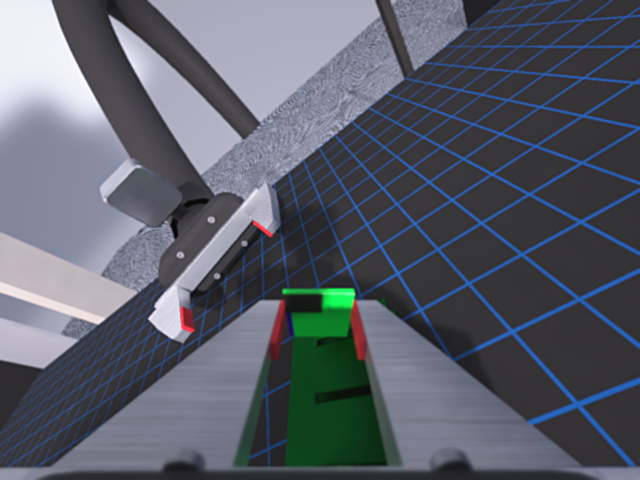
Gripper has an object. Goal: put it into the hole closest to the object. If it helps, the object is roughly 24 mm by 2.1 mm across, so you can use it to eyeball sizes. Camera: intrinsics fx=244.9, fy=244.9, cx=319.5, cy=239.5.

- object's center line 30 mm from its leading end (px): (318, 294)
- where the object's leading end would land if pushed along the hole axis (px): (327, 339)
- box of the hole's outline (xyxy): [315, 325, 364, 345]
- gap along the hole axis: 6.9 mm
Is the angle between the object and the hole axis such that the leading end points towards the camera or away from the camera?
away
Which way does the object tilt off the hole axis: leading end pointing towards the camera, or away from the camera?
away
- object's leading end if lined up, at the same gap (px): (330, 330)
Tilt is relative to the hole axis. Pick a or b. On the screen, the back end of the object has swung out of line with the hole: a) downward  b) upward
b
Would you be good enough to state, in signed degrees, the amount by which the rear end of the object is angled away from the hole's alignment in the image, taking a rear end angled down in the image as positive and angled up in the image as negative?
-22°
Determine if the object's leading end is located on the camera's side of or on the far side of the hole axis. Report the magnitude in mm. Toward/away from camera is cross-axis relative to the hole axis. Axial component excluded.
far side, 4.6 mm
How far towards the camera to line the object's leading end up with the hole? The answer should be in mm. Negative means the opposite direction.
4.6
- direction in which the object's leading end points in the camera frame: [-0.01, 0.72, 0.70]
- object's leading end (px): (318, 334)
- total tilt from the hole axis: 35 degrees
